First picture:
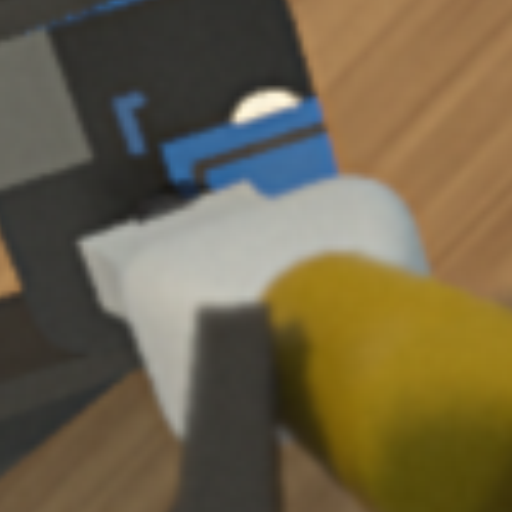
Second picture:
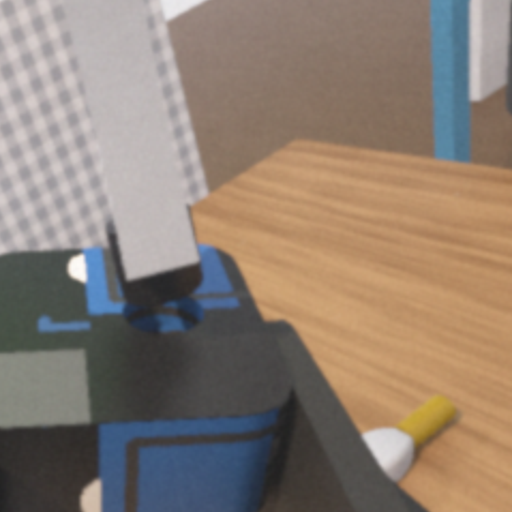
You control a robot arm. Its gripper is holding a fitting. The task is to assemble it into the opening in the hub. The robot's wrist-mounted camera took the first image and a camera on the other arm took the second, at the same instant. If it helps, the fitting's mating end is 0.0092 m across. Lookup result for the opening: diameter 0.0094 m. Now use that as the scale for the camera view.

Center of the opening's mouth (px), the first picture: (185, 223)
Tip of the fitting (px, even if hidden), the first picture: (167, 240)
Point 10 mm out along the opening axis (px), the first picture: (191, 259)
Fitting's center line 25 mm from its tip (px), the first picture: (209, 266)
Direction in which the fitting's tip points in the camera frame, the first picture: [-0.23, -0.23, 0.95]
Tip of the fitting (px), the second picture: (163, 288)
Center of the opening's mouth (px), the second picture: (162, 311)
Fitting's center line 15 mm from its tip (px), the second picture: (132, 152)
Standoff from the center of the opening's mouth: 4.3 mm
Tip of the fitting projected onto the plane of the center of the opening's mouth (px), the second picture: (161, 321)
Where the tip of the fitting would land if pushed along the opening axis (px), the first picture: (165, 225)
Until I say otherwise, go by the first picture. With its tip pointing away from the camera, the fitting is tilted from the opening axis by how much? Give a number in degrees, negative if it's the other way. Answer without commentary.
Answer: 15
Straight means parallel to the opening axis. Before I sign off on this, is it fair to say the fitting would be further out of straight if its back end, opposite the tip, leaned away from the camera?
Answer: No
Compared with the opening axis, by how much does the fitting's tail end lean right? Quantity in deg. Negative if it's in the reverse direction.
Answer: 8
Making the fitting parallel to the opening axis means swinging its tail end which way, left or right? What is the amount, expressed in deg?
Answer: 8 degrees left
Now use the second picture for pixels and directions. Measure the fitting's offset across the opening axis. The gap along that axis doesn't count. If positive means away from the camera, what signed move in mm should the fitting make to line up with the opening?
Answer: +2.1 mm
